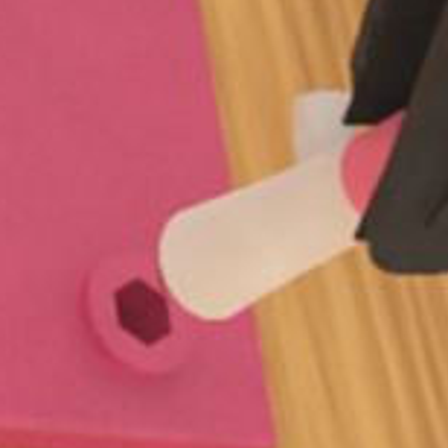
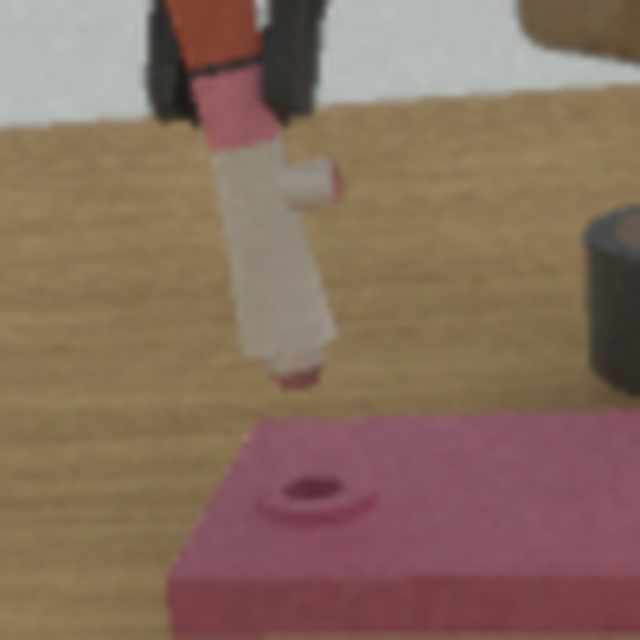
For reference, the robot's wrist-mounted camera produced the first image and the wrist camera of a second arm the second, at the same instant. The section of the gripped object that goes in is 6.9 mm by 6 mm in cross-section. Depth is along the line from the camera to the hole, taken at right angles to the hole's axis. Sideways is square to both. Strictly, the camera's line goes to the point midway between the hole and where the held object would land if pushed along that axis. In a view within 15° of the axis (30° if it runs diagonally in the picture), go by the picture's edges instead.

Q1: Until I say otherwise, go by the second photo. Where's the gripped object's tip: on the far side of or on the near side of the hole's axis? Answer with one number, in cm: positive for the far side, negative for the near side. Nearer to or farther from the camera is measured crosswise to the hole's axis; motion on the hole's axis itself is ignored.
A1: 0.4

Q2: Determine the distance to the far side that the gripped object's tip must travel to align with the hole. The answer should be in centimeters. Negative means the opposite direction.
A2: -0.4

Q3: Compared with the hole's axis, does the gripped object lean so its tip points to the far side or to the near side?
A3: Near side

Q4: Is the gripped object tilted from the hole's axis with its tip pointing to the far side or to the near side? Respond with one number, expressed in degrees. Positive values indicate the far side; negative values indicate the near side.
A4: -3

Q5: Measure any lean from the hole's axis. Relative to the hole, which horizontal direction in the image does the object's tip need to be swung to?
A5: Left

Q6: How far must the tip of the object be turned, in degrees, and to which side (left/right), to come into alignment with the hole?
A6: 7 degrees, left

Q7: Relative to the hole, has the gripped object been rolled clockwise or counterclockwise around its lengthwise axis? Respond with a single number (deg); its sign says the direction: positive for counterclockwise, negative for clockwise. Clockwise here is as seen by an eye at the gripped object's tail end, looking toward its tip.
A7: -2
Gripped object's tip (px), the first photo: (175, 278)
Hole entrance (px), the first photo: (142, 311)
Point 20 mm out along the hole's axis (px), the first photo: (268, 227)
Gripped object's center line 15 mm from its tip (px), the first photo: (275, 229)
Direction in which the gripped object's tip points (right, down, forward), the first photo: [-0.47, 0.18, 0.86]
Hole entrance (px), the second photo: (314, 487)
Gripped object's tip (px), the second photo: (299, 385)
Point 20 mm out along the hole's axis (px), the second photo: (298, 313)
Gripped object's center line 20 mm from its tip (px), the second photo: (260, 212)
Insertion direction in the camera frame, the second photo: [0.08, 0.97, 0.24]
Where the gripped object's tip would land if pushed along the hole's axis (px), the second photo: (307, 474)
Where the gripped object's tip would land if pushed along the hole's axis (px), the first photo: (113, 320)
